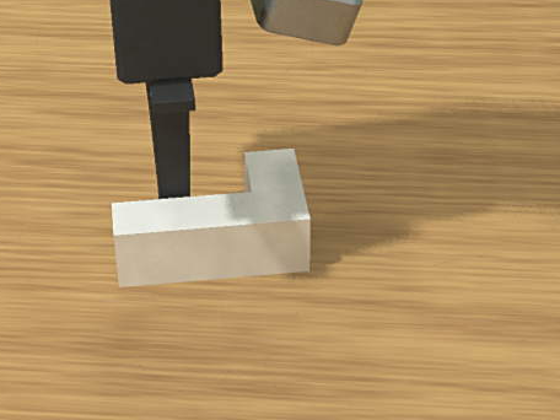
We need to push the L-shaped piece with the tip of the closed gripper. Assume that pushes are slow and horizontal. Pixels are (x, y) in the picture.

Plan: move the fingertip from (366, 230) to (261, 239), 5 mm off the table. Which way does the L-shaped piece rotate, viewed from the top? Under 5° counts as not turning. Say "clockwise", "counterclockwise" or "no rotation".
no rotation

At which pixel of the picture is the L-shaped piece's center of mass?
(228, 226)

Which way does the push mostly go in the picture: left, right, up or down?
left
